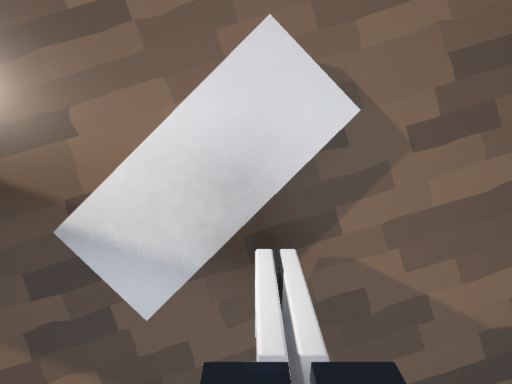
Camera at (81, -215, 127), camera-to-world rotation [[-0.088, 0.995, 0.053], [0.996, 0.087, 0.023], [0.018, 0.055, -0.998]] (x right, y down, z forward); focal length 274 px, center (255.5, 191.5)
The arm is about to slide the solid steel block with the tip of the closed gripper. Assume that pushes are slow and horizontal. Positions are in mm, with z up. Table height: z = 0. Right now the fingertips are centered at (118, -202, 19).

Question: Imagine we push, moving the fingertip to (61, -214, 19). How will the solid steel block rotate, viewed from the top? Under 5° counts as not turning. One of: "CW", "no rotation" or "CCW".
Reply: CCW

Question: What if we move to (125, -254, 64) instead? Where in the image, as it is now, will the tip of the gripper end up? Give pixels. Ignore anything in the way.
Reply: (71, 350)

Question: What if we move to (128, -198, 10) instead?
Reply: (280, 289)
